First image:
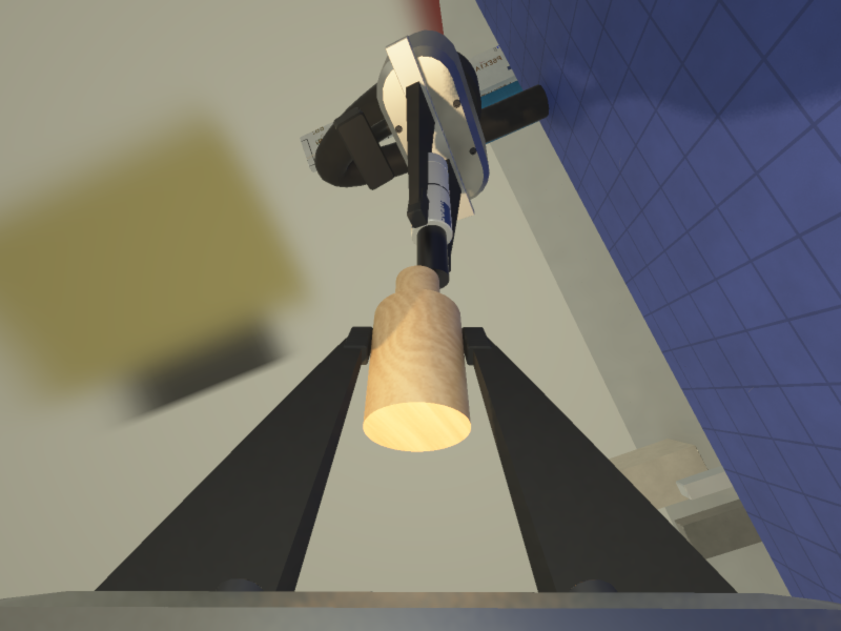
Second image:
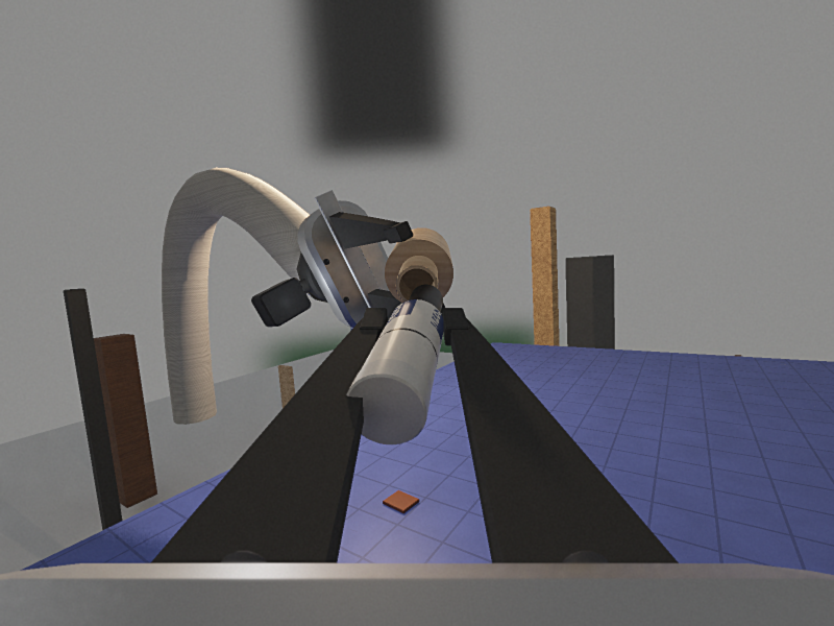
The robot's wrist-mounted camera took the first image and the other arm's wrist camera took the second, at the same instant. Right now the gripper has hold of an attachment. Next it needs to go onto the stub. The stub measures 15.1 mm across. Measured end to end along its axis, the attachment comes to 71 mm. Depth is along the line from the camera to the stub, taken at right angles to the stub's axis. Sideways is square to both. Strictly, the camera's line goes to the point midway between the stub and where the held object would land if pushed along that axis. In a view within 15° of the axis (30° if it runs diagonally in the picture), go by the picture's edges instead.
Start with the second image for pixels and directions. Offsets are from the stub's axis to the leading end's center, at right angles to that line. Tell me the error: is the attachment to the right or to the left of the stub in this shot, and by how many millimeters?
To the left, 6.6 millimeters
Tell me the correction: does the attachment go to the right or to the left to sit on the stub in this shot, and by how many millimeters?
To the right, 6.6 millimeters
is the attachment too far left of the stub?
yes
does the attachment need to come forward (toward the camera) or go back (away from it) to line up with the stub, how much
back, 3.5 mm
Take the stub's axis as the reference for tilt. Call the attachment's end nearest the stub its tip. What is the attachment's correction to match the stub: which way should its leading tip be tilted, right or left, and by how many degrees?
Left, 5 degrees
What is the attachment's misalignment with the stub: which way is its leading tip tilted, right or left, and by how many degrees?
Right, 5 degrees
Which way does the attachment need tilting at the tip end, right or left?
Left
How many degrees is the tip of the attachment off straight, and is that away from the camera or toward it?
4°, toward the camera
